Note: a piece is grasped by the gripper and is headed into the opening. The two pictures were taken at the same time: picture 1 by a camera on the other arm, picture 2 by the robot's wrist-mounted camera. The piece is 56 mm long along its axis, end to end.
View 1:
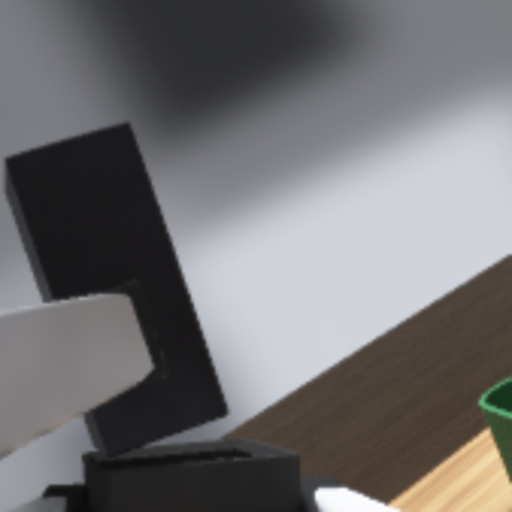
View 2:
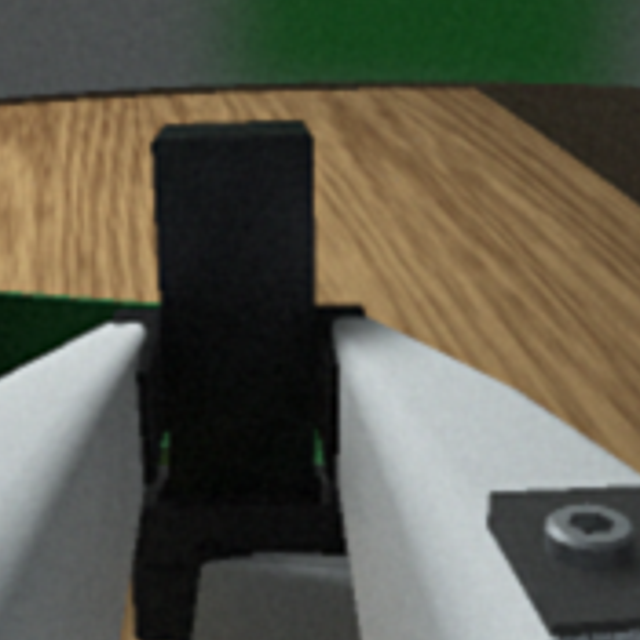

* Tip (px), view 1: (158, 433)
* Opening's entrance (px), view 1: (182, 452)
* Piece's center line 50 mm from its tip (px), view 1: (72, 185)
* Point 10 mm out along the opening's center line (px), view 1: (178, 400)
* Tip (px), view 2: (243, 464)
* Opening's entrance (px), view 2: (242, 483)
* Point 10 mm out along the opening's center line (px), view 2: (242, 426)
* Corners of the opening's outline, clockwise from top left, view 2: (164, 468), (321, 466), (334, 500), (149, 501)
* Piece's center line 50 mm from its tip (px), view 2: (234, 169)
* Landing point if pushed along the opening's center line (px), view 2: (243, 488)
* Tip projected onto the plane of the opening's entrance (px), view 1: (159, 454)

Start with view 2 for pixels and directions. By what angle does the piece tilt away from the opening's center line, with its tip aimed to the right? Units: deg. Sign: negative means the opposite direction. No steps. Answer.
+1

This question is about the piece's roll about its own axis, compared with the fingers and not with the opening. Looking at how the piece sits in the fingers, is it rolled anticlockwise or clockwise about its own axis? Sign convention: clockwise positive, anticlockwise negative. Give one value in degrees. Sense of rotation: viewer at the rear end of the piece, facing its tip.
0

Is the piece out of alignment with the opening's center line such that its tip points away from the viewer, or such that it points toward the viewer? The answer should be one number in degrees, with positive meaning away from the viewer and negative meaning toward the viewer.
+15

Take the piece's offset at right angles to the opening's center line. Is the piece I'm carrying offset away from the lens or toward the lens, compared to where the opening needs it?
It's offset toward the lens.

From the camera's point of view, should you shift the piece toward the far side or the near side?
The far side

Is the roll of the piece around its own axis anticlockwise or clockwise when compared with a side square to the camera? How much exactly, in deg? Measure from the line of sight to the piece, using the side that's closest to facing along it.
Clockwise, 1°
